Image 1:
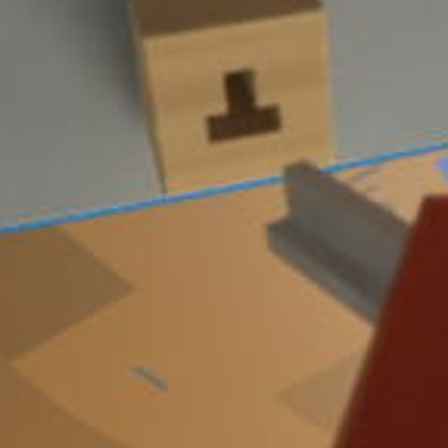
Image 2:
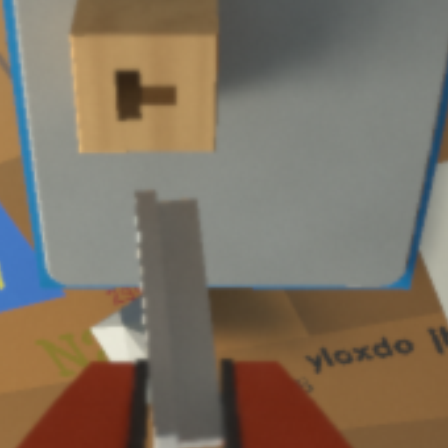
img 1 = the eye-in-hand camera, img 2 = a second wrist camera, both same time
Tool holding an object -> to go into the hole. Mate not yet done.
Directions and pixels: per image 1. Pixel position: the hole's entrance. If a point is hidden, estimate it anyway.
(242, 104)
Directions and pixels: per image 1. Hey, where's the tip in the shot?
(296, 198)
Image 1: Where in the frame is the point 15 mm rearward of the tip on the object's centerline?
(383, 256)
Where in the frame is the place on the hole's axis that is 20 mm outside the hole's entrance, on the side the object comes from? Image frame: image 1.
(278, 187)
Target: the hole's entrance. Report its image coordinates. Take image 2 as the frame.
(145, 95)
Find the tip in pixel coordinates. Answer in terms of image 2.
(166, 204)
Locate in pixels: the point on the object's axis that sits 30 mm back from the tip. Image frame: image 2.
(186, 410)
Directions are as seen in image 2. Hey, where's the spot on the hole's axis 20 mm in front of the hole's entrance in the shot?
(141, 168)
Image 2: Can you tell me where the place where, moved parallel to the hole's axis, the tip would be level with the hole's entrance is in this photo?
(168, 96)
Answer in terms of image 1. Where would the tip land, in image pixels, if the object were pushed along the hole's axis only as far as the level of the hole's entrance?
(241, 78)
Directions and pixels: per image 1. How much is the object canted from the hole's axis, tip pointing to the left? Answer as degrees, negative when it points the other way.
19
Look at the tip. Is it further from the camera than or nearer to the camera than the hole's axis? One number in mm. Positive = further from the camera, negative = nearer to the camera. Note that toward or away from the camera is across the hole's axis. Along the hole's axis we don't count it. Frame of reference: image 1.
-3.4
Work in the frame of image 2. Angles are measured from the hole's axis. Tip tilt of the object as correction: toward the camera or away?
As correction, the tip should be tilted 19° away from the camera.
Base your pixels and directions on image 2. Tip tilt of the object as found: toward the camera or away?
As found, the tip is tilted 19° toward the camera.
